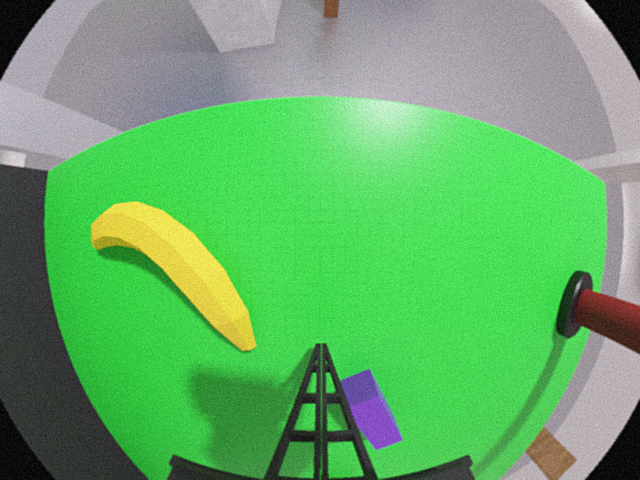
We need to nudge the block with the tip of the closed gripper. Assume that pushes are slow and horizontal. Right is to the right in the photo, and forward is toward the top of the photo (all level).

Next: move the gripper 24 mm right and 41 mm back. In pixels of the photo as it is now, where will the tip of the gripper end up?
[353, 389]

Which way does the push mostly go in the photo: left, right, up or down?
down

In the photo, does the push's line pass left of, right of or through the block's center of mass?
Through it

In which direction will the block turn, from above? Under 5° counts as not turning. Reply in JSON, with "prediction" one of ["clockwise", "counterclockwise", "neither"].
{"prediction": "neither"}

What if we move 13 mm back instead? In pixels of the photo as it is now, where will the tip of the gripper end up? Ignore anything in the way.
[321, 361]

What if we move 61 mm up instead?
[321, 413]

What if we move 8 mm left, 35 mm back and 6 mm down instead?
[310, 379]

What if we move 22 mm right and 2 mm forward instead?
[354, 342]
